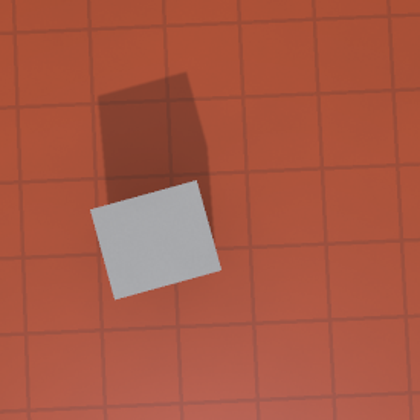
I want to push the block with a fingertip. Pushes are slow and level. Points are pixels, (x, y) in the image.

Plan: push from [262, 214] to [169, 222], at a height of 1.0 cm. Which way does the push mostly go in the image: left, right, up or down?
left

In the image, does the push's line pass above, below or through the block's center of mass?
Above it

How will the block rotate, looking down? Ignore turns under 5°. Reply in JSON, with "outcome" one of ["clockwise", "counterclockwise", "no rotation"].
{"outcome": "counterclockwise"}
